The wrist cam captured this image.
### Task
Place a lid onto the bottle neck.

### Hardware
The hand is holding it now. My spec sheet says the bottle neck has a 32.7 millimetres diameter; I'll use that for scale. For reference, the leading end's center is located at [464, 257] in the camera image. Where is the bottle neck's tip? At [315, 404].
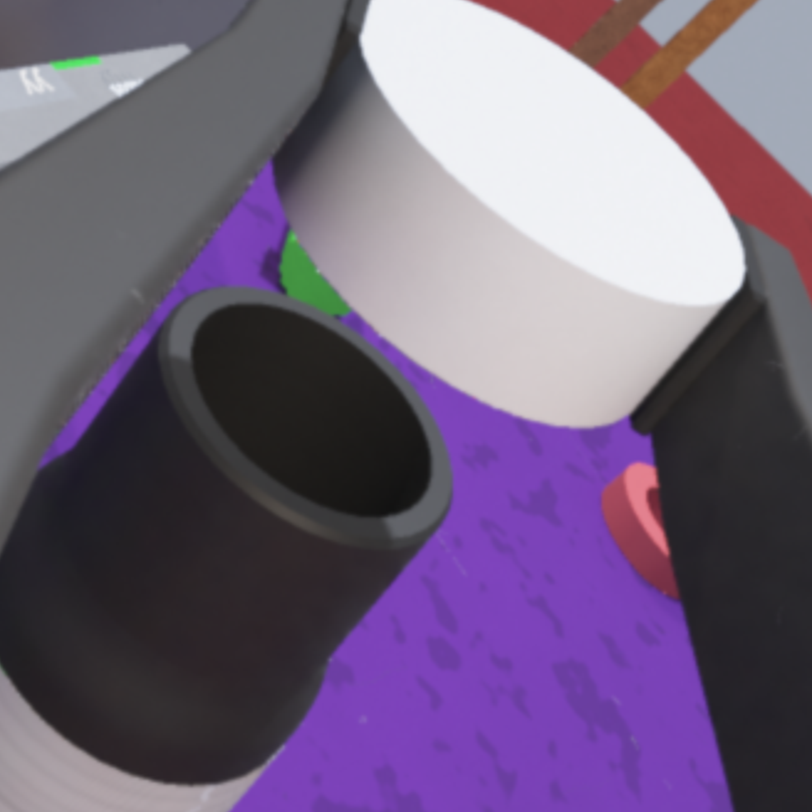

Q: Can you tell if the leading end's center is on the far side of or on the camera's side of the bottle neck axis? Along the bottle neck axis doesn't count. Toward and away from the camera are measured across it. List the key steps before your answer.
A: Leading end at [464, 257], bottle neck at [315, 404]
Gap along the axis ≈ 26.9 mm
Pushed straight on, it lands at [291, 476]
Its miss has a component of 70.1 px towards the camera
Scale that way ≈ 6.24 px/mm
Offset = 70.1 / 6.24 = 11.2 mm
So: camera's side
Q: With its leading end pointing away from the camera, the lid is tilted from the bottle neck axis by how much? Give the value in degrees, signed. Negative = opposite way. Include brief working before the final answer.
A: If it were straight, the lid would be seen about 65° from end-on
It's seen about 63° from end-on
Its tail end leans 65 - 63 = 2° towards the camera, so its leading end points away from the camera
So: 2
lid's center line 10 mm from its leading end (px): [532, 169]
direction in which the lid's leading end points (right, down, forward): [-0.56, 0.76, 0.34]
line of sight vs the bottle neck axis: 58°
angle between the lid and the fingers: 88°
